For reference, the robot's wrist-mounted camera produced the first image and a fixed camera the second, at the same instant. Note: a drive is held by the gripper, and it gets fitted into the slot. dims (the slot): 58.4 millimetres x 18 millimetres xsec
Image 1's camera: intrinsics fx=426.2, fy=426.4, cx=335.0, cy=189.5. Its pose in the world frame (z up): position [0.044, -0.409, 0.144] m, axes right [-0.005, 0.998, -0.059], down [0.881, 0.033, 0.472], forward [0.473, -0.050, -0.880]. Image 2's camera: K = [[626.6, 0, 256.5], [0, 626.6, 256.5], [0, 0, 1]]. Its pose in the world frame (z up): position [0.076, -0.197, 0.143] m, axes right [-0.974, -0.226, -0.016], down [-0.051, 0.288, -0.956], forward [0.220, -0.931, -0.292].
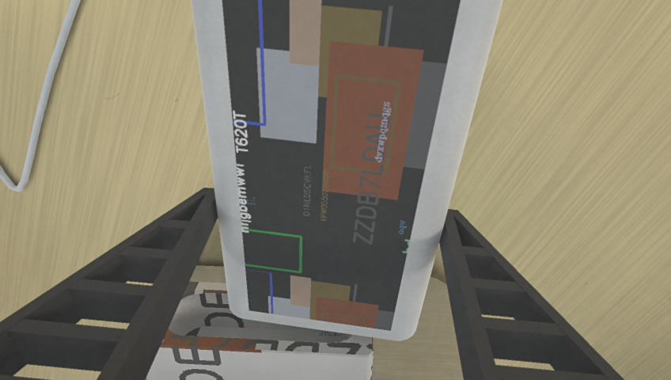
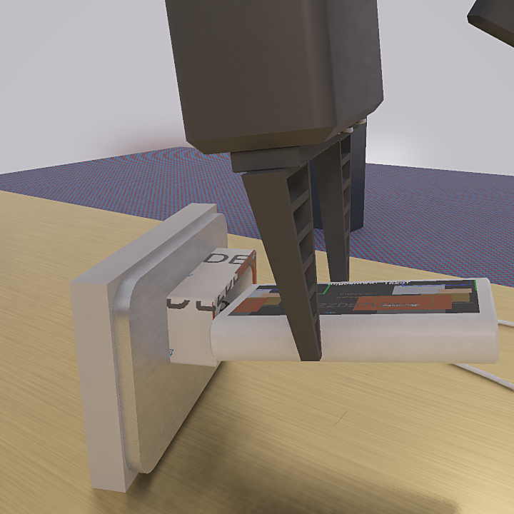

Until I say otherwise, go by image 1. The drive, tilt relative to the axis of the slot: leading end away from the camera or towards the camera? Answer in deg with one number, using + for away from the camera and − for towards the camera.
+7
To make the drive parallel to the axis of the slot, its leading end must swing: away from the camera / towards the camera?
towards
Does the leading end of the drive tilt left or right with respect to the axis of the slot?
left
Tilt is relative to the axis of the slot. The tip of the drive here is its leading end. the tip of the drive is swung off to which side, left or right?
left
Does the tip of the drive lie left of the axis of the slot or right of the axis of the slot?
right
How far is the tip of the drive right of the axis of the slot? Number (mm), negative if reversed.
+18.4
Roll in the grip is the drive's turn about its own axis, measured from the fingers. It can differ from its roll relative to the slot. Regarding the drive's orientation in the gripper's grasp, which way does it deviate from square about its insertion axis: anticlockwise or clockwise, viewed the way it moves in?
Clockwise
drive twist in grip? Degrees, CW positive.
+3°
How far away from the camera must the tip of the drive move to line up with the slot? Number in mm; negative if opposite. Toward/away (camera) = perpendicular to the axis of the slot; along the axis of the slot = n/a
+3.9
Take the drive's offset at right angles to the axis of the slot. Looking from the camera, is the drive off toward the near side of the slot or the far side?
Near side
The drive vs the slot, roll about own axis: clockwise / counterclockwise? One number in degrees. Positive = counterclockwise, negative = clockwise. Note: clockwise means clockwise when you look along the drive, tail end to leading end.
-4
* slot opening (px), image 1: (262, 314)
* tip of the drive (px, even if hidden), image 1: (322, 309)
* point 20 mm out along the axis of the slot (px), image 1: (256, 262)
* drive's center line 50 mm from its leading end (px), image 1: (331, 170)
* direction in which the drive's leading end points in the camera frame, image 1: [-0.06, 0.82, 0.57]
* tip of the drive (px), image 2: (234, 319)
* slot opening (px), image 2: (238, 302)
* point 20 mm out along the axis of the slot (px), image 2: (285, 305)
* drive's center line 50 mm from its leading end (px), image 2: (362, 318)
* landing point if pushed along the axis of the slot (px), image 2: (226, 318)
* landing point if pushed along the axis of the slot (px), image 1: (322, 317)
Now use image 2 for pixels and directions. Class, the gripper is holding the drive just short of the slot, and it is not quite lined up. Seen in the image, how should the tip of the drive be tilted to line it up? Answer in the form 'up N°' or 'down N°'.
up 5°
